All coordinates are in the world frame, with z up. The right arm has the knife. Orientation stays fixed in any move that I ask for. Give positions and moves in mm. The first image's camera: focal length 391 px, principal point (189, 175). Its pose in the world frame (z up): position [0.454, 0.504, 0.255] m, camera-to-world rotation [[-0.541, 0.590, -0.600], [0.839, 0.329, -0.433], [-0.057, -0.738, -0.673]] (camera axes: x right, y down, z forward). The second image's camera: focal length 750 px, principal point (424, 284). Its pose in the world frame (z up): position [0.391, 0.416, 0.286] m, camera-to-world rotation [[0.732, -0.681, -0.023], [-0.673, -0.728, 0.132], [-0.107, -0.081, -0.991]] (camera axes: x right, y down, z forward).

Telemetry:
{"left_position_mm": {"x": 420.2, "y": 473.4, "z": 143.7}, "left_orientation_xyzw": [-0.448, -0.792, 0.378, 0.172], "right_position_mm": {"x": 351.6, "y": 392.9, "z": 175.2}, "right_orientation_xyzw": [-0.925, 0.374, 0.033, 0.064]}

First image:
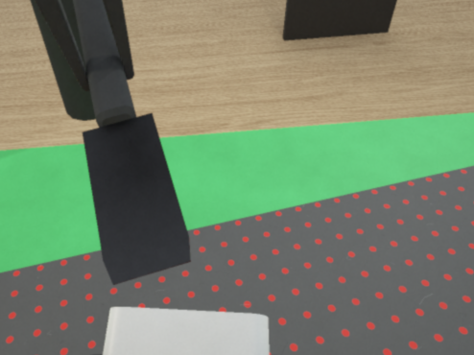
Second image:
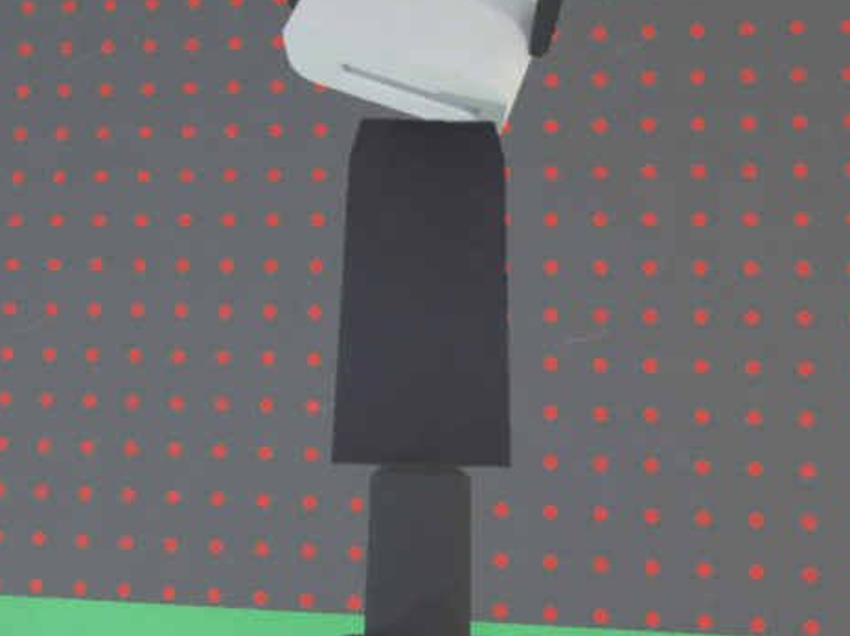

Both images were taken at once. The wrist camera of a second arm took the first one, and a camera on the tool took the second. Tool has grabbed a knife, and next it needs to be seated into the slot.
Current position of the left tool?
{"x": 420.2, "y": 473.4, "z": 143.7}
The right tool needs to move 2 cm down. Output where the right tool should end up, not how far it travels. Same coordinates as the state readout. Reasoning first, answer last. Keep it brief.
Now at {"x": 351.6, "y": 392.9, "z": 175.2}
Move by {"x": 0.0, "y": 0.0, "z": -20.0}
x: 351.6 + 0.0 = 351.6
y: 392.9 + 0.0 = 392.9
z: 175.2 - 20.0 = 155.2
So: {"x": 351.6, "y": 392.9, "z": 155.2}
